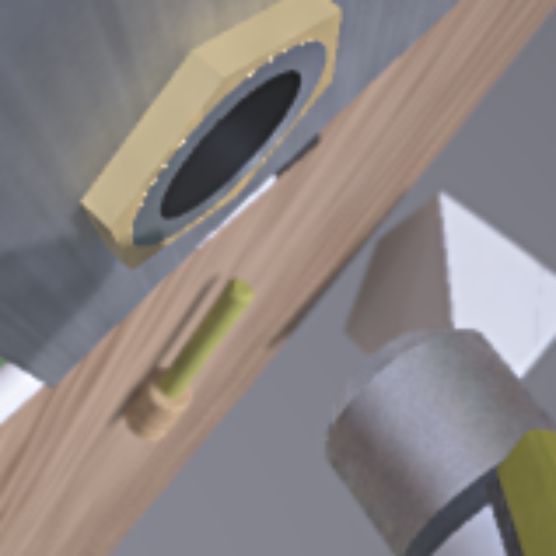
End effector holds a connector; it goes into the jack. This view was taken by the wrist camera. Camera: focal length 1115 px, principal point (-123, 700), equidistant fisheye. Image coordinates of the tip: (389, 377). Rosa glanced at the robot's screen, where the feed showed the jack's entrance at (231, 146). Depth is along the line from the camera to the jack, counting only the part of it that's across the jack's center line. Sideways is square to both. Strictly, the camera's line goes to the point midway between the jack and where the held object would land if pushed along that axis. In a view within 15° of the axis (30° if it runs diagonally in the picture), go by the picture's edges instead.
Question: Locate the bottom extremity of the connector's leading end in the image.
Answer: (336, 421)

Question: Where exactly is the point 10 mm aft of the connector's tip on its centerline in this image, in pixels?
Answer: (472, 486)

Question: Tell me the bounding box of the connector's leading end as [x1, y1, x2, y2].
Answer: [332, 327, 444, 424]

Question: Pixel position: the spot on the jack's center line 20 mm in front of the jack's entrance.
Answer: (428, 340)

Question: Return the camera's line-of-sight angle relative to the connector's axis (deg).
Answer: 68

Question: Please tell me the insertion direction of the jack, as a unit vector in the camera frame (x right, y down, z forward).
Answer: [-0.66, -0.75, 0.11]

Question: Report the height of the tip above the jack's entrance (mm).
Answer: 19.9

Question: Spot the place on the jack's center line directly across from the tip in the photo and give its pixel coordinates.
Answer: (428, 340)

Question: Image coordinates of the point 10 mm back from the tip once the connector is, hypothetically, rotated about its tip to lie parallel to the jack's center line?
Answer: (482, 482)

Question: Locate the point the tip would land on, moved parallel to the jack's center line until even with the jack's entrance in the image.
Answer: (195, 183)

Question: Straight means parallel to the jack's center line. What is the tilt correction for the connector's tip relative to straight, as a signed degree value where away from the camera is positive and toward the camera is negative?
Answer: -21°

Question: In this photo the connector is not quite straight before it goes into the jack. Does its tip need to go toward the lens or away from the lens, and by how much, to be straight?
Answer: Toward the lens, 21°

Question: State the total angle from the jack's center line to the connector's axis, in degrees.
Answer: 22
